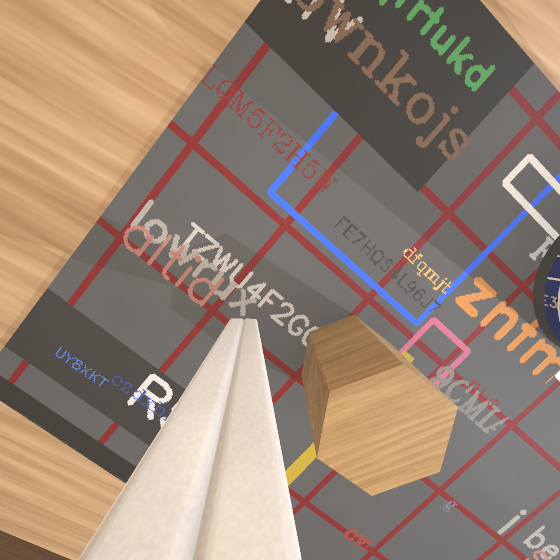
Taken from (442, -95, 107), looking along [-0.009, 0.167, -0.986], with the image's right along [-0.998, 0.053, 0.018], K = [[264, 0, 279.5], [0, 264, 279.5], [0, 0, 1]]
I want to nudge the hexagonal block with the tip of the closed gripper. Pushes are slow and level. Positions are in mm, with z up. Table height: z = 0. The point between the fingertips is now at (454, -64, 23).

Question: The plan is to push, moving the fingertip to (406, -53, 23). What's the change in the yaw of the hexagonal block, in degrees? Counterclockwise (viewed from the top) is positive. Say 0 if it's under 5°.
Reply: -39

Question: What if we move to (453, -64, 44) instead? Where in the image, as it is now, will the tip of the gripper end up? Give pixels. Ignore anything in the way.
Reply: (238, 359)
